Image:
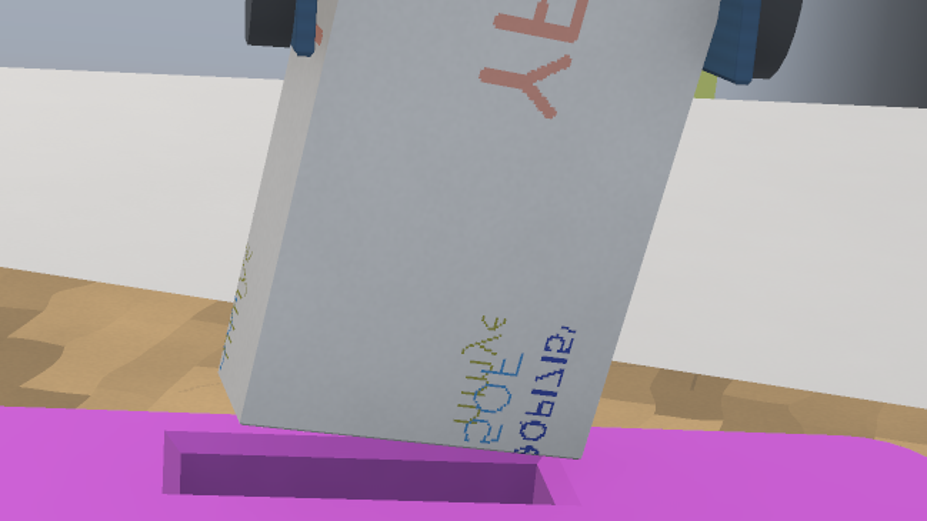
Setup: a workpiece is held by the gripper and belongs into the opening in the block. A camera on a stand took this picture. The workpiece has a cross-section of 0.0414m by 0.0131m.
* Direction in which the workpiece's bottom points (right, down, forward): [-0.25, 0.90, 0.36]
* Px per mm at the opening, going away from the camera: 3.3
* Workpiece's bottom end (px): [400, 418]
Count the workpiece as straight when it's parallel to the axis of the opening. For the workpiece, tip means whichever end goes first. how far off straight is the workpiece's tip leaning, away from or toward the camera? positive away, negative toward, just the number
+2°
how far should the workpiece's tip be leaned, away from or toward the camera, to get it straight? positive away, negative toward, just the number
-2°
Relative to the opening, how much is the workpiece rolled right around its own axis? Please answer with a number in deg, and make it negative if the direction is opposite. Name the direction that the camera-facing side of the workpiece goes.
+10
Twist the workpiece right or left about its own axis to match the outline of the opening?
Left
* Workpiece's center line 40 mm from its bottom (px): [488, 89]
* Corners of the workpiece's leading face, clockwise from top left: [217, 375], [543, 412], [580, 461], [238, 426]
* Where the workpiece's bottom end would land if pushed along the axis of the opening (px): [396, 466]
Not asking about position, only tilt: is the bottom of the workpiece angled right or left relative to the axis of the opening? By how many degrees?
Left, 9°
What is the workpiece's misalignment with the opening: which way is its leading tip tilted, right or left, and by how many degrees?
Left, 9 degrees
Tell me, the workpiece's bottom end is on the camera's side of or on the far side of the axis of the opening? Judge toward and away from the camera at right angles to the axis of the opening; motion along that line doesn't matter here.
Far side
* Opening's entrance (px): [368, 467]
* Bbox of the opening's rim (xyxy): [180, 437, 561, 498]
